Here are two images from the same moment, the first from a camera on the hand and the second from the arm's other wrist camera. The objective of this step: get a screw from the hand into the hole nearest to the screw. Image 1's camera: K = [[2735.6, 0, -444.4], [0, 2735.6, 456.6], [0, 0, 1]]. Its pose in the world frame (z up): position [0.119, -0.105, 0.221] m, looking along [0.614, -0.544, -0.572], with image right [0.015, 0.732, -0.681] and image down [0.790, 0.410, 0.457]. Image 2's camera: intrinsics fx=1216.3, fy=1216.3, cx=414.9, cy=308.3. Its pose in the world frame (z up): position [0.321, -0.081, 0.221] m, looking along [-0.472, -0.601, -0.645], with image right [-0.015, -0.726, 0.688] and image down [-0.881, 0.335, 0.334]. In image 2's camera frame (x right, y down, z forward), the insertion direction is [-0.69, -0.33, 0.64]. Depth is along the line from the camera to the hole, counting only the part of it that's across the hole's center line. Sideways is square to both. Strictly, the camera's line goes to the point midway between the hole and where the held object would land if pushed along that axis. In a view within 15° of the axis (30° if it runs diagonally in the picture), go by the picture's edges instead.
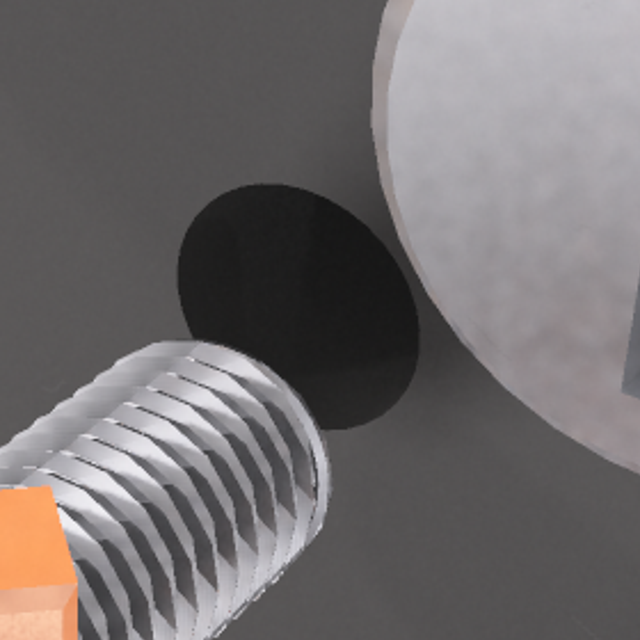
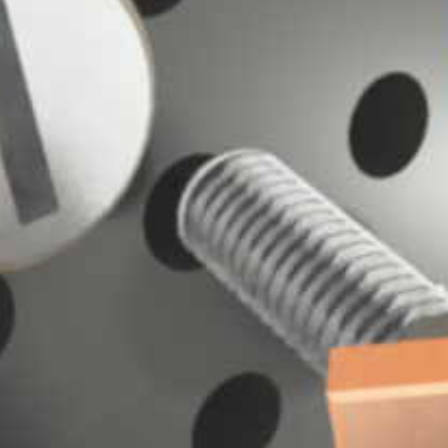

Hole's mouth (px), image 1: (294, 308)
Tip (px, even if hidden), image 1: (211, 458)
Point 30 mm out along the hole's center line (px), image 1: (68, 491)
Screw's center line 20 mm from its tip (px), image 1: (86, 560)
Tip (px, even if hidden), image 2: (229, 201)
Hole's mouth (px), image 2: (196, 212)
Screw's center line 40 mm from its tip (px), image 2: (378, 331)
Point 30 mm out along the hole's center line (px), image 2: (308, 268)
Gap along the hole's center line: 12.5 mm
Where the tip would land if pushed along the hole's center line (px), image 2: (184, 180)
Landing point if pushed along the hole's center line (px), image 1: (299, 383)
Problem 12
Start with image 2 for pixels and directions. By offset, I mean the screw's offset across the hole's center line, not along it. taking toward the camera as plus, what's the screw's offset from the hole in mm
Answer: +5.1 mm
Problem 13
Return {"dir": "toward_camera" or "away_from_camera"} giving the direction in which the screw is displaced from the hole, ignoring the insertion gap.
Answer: {"dir": "toward_camera"}
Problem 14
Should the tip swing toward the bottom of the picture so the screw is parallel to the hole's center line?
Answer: Yes
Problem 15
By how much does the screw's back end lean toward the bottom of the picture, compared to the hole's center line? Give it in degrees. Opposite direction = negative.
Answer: 11
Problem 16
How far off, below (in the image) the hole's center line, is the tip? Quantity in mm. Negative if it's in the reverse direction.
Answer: -4.1
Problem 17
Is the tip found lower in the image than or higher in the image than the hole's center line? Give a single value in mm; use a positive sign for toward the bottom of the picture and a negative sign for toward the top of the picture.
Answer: -4.1
